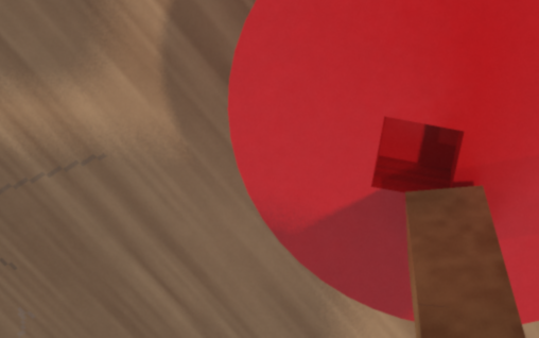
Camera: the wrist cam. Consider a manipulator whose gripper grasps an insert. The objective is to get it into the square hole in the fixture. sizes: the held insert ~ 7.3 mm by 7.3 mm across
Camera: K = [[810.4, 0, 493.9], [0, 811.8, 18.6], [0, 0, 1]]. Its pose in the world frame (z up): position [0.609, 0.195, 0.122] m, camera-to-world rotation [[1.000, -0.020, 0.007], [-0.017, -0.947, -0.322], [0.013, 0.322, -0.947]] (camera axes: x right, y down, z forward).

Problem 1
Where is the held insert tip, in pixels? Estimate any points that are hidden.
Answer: (445, 222)

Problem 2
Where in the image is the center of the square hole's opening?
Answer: (417, 159)

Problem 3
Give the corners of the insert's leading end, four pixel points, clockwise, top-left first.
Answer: (405, 192), (482, 185), (483, 250), (407, 258)

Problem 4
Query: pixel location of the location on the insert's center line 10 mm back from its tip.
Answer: (457, 290)

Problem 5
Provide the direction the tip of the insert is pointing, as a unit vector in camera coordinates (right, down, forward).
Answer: [-0.16, -0.34, 0.93]

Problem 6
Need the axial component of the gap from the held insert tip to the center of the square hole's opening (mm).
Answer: 1.9 mm

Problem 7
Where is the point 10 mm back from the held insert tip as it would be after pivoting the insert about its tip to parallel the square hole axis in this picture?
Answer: (439, 288)

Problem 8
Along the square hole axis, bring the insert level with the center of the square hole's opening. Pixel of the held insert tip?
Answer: (445, 211)

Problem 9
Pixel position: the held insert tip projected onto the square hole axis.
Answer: (415, 169)

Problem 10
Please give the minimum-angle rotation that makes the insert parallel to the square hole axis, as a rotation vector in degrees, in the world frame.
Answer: [-2, -9, 0]

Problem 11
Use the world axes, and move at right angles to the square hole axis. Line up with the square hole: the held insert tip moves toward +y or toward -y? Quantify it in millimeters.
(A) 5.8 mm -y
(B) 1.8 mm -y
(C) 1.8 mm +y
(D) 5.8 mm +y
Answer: D

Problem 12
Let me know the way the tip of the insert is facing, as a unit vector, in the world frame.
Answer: [-0.15, 0.03, -0.99]

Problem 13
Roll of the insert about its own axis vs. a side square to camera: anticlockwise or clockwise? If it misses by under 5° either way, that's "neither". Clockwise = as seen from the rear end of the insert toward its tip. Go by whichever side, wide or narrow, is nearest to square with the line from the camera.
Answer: Clockwise

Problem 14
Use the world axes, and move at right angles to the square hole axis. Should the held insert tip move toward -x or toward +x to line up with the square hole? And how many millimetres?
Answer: -x, 2.5 mm

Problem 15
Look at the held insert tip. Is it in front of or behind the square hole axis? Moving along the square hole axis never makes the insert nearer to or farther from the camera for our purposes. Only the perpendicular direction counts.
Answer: Behind

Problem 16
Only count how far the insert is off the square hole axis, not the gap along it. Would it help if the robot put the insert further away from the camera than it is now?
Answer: No

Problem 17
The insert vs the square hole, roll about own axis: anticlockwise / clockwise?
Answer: Anticlockwise

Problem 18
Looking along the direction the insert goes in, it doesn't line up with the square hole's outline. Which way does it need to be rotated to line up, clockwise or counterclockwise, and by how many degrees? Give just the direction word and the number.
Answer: clockwise 12

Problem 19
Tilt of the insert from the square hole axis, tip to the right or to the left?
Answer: Left

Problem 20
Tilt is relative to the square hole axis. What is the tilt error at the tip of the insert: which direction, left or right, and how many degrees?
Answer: Left, 9°

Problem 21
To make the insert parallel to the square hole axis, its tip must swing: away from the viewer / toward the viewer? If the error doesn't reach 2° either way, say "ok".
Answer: ok

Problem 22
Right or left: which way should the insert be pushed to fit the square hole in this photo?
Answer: It should be pushed to the left.

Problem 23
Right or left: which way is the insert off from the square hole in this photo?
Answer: It's off to the right.

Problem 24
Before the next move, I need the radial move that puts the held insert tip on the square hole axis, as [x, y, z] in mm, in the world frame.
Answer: [-2.5, 5.8, 0.0]

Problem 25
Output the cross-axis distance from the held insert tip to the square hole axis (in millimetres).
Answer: 6.3 mm
